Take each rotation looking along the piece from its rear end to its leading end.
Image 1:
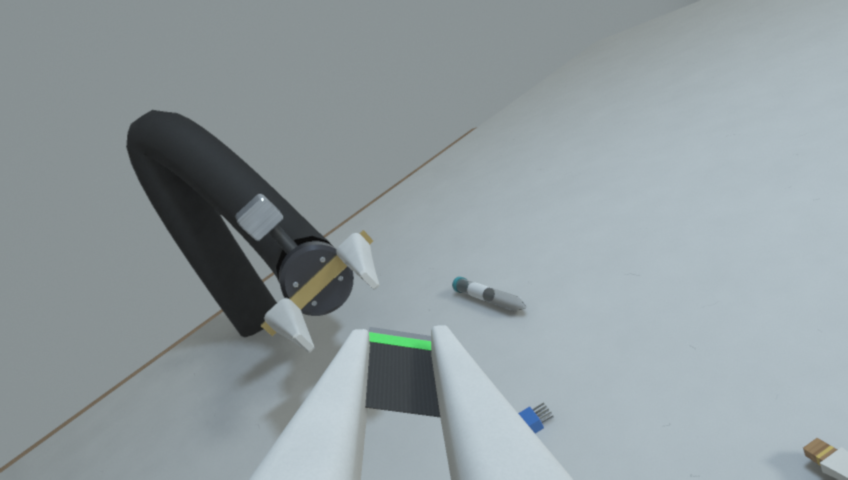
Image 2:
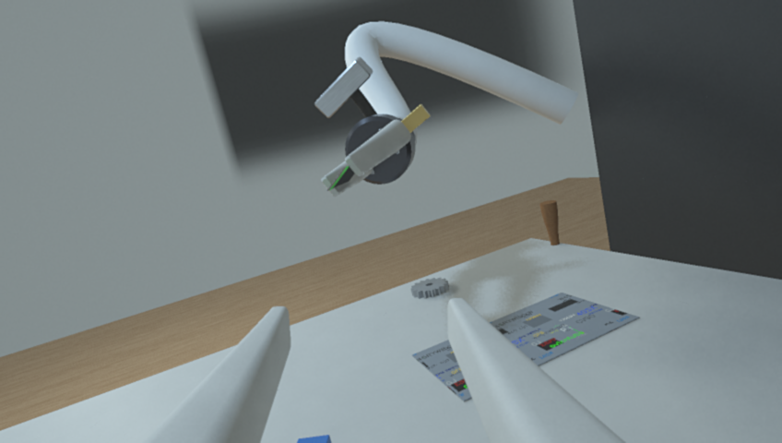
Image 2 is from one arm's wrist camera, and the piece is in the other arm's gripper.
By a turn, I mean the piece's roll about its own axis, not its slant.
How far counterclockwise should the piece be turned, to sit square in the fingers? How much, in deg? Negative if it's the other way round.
12
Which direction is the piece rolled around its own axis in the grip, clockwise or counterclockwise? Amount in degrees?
Clockwise, 12 degrees
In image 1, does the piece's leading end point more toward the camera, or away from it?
Away
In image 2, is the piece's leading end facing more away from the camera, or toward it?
Toward
